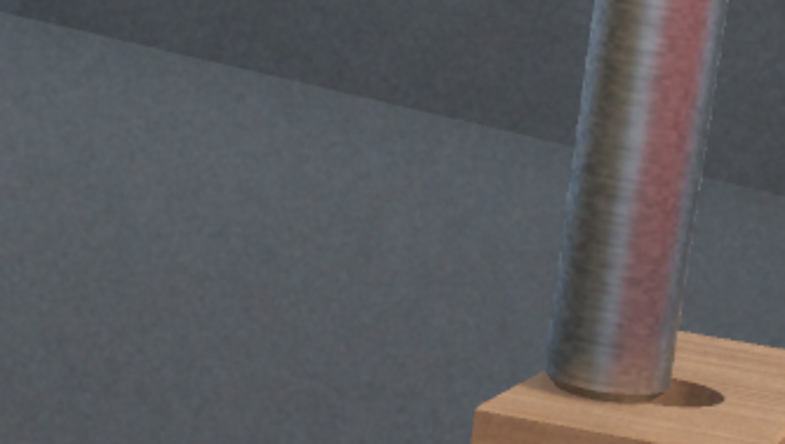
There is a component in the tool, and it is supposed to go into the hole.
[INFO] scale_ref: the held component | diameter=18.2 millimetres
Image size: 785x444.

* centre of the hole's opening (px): (654, 389)
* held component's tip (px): (605, 389)
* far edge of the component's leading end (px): (607, 377)
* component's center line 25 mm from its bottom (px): (629, 218)
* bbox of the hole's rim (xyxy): [584, 372, 724, 407]
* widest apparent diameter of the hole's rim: 142 px
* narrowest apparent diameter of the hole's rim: 29 px
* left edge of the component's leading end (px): (554, 381)
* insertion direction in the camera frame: [-0.13, 0.97, 0.19]
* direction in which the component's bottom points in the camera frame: [-0.15, 0.97, 0.21]
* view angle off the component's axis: 77°
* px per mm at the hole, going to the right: 6.9
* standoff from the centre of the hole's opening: 0.3 mm
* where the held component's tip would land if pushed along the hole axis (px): (604, 391)

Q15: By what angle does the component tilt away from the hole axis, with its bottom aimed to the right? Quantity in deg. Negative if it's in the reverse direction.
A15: -1

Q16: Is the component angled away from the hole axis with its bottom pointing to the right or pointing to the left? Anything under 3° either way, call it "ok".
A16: ok

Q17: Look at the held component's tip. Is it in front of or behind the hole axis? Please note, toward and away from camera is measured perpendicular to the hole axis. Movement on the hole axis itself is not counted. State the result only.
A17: in front
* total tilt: 2°
